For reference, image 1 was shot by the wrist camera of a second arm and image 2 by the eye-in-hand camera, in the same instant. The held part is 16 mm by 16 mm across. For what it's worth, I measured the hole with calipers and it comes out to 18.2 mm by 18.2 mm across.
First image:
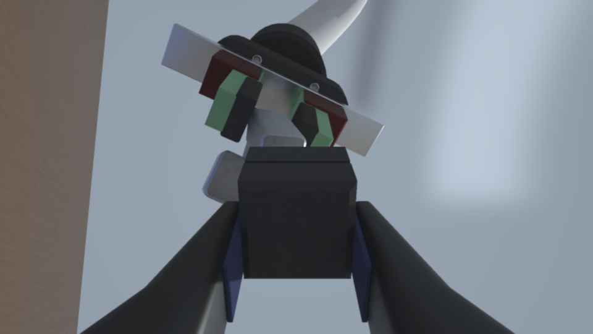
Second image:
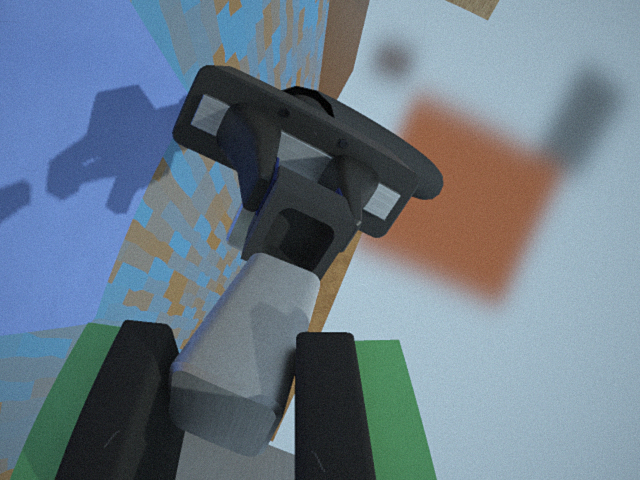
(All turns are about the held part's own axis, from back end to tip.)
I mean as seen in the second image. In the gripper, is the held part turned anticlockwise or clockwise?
Clockwise
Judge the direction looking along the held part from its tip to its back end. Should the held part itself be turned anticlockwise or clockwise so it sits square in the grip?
Clockwise
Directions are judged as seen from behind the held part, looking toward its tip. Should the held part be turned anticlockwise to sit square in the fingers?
Yes
